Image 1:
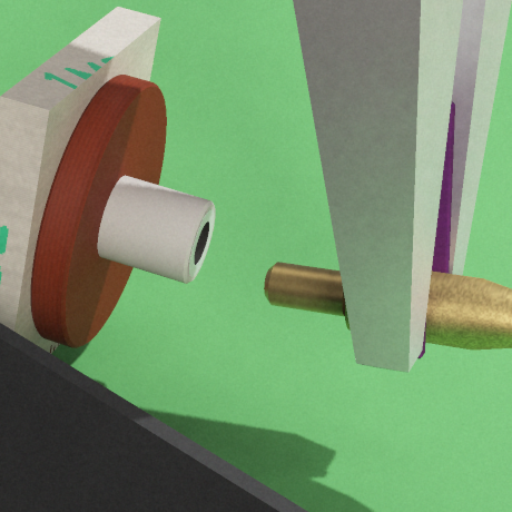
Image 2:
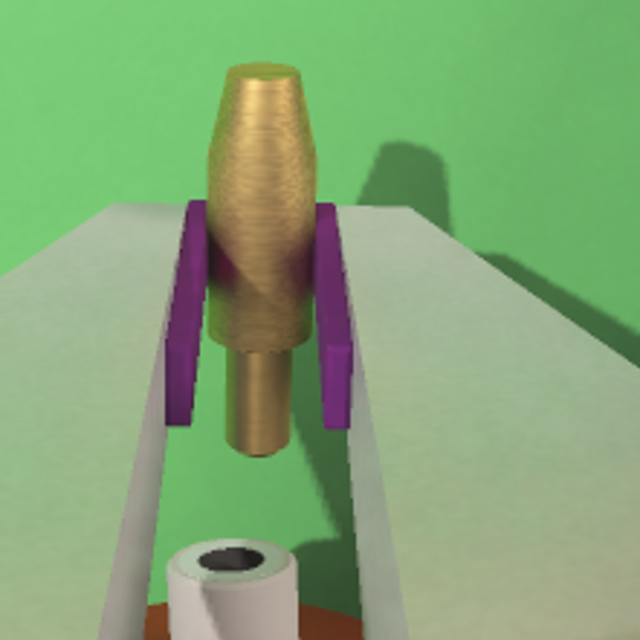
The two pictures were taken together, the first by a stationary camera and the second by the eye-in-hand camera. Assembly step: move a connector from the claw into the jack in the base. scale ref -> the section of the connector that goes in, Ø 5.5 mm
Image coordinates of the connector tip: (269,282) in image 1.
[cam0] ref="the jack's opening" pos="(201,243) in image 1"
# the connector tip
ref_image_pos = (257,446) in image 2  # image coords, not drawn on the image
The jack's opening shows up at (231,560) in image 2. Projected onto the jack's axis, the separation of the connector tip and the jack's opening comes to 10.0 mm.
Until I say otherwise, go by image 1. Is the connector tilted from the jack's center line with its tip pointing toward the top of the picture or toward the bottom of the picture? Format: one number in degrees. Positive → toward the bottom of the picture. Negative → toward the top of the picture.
+8
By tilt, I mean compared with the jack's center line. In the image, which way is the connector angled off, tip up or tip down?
Tip down
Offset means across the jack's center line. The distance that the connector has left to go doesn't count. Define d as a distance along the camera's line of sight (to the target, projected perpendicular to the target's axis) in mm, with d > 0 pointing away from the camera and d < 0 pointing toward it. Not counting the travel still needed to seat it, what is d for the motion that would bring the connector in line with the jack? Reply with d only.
2
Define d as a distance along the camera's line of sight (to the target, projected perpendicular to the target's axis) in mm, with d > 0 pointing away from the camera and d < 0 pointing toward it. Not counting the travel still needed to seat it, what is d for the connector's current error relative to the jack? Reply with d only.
-2
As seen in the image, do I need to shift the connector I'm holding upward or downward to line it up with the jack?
upward
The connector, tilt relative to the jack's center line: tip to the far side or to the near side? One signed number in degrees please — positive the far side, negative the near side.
+8
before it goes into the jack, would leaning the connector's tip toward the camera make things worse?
no
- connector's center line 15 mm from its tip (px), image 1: (387,300)
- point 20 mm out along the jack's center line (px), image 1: (354,289)
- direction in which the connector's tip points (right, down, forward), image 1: [-0.89, -0.12, 0.44]
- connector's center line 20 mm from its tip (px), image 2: (261,228)
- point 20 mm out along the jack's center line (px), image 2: (221,337)
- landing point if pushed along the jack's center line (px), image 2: (261,553)
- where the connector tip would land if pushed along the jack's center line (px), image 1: (193,259)
